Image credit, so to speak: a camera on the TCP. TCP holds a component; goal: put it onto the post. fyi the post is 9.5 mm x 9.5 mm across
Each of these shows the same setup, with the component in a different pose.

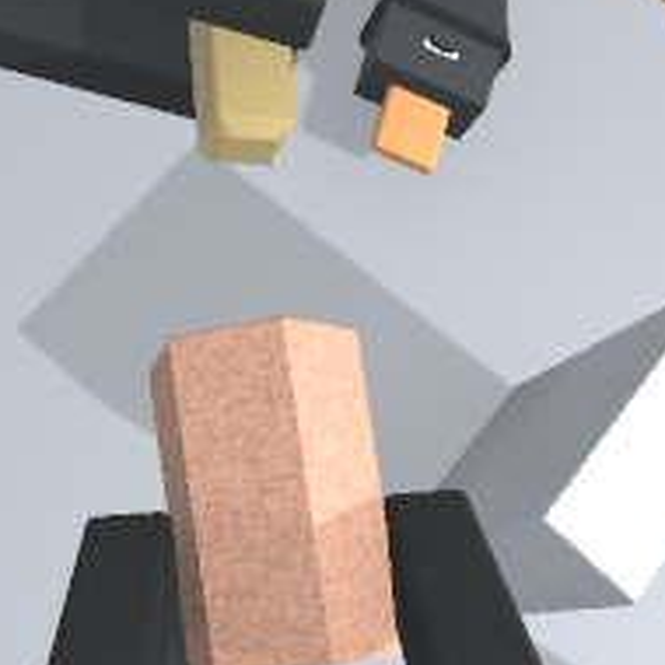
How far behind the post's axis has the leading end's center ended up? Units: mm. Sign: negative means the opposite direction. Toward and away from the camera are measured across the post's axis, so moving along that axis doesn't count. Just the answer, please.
-8.0

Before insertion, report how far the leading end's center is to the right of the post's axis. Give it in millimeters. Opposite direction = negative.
-1.4

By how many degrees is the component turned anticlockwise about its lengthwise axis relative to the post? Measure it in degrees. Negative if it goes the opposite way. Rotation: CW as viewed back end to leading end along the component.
0
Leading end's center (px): (249, 348)

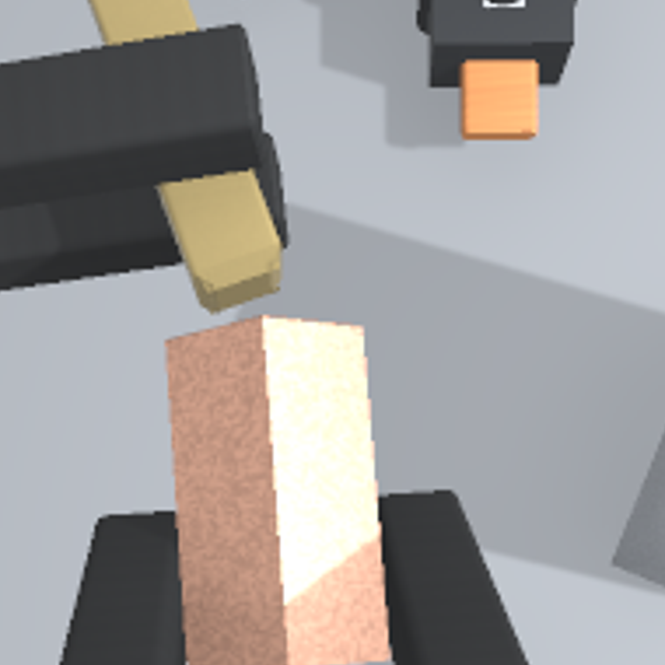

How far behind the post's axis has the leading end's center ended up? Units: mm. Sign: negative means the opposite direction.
2.2

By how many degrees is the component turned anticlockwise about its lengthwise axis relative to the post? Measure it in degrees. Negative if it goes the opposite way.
0
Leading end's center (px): (264, 347)

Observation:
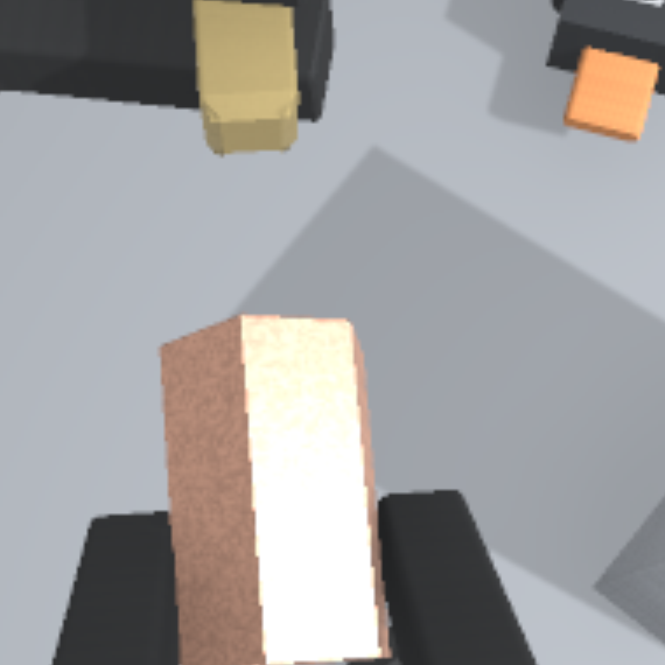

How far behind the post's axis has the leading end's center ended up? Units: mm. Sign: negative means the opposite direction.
9.9

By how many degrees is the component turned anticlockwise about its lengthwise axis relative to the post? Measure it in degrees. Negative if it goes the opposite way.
11
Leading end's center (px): (265, 348)

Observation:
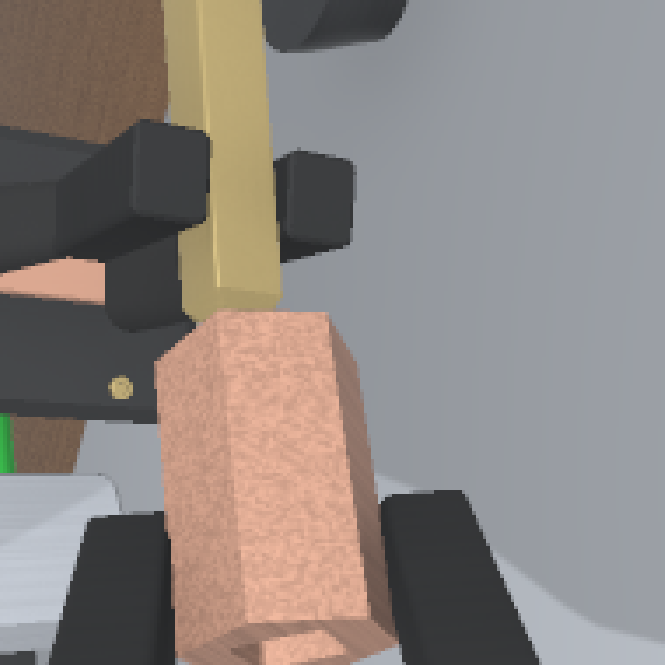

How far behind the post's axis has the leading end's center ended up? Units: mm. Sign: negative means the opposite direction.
-12.4

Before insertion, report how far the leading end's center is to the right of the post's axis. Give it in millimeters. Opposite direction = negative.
2.5
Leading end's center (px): (257, 360)

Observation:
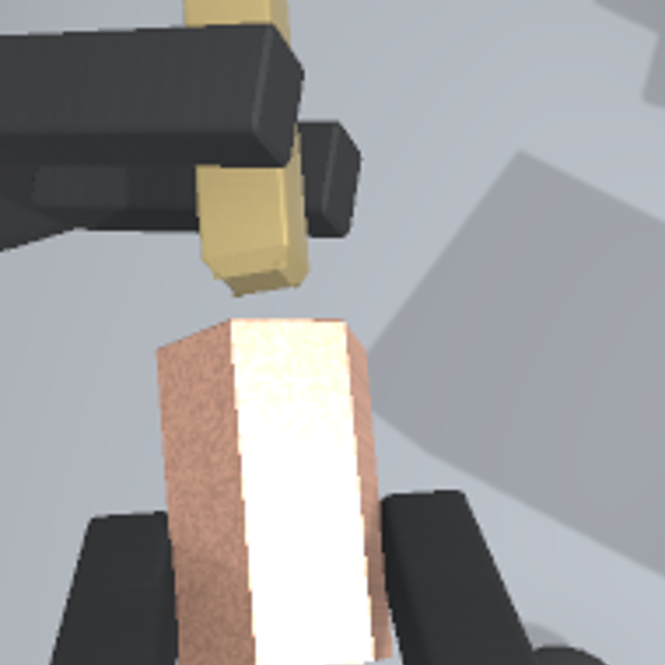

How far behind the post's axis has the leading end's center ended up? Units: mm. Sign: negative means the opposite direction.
0.1

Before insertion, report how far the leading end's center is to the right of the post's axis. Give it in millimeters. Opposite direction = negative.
0.0

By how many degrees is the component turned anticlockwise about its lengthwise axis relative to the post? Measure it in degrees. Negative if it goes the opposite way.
0
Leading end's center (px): (263, 347)

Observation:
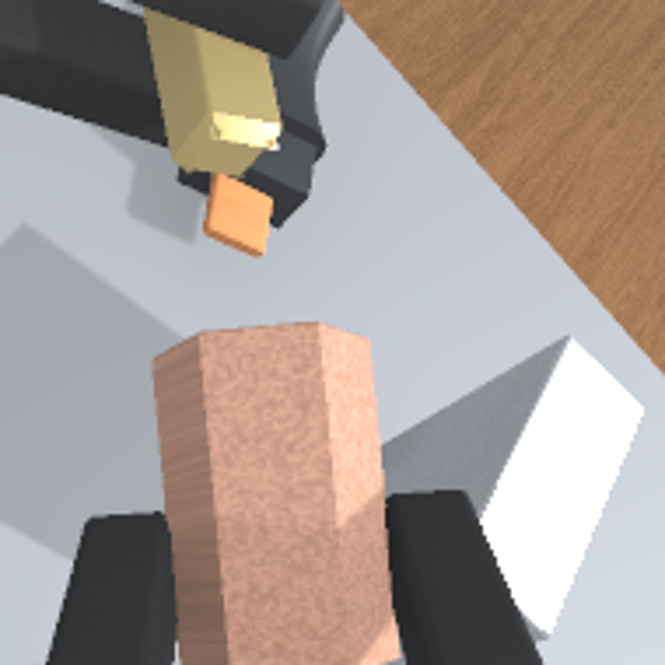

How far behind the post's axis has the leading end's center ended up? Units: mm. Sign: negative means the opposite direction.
-2.3

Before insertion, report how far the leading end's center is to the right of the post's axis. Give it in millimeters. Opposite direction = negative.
-0.7

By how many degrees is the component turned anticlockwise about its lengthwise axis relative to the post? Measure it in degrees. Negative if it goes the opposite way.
3
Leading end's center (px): (260, 347)

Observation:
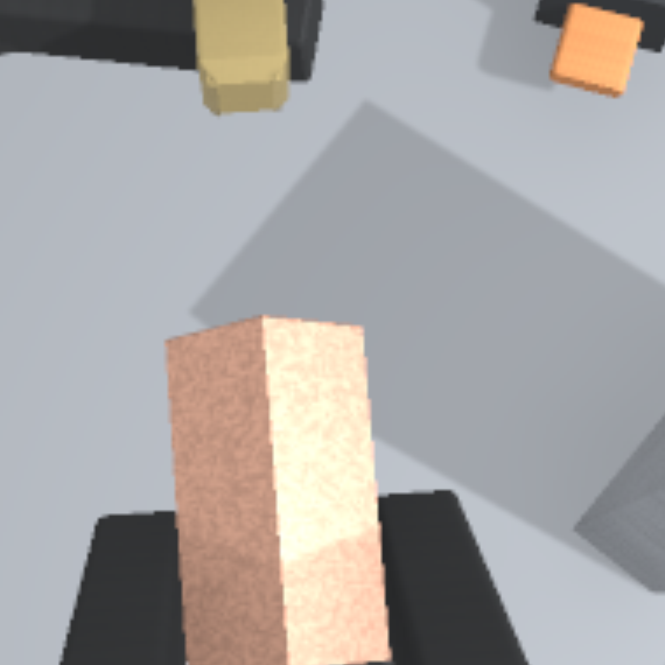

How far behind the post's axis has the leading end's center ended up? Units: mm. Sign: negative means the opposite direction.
0.0

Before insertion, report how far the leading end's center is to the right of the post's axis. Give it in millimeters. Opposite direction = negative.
0.0

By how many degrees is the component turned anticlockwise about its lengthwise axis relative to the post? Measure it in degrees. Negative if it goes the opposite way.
0
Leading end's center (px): (264, 347)

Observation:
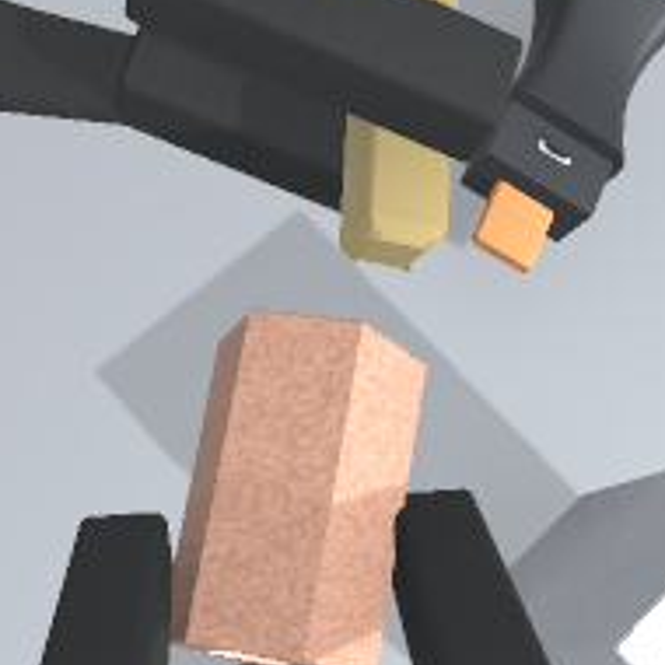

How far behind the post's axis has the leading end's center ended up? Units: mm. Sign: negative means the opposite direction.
-3.2

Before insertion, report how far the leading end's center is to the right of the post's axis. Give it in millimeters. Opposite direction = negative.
-7.1

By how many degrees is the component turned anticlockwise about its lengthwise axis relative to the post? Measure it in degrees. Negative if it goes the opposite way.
-2
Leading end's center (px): (320, 351)
